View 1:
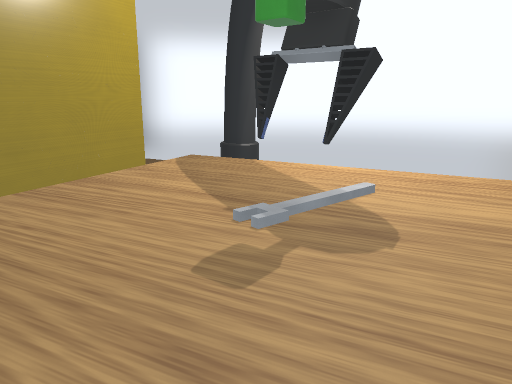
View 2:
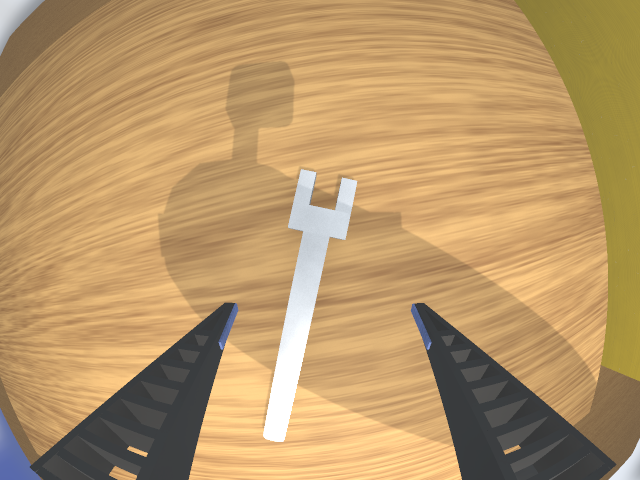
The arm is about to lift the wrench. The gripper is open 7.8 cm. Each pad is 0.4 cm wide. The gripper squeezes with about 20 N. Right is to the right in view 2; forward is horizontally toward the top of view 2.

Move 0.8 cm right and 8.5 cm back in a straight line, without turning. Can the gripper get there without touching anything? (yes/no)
yes
